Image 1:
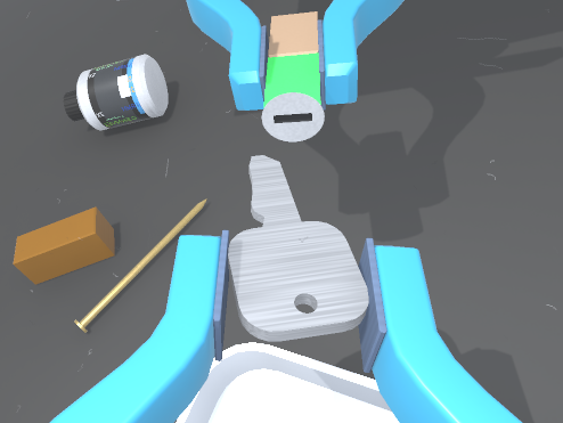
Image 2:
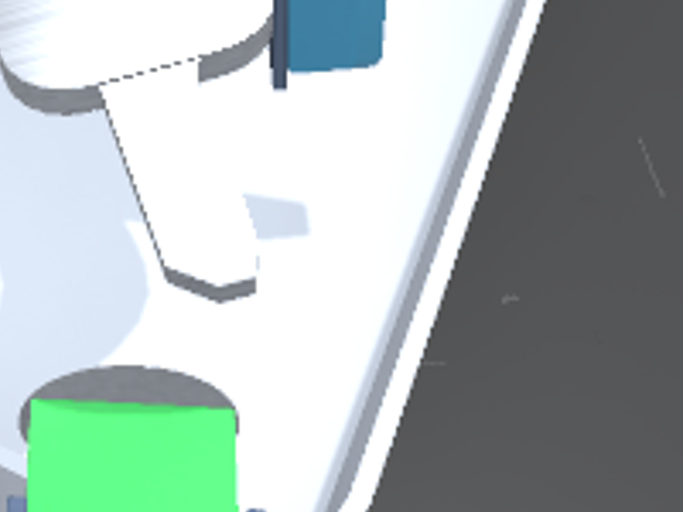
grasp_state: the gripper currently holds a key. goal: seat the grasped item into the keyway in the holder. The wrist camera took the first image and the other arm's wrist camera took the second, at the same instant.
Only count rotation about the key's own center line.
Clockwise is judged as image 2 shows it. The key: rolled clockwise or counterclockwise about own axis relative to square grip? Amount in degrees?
0°
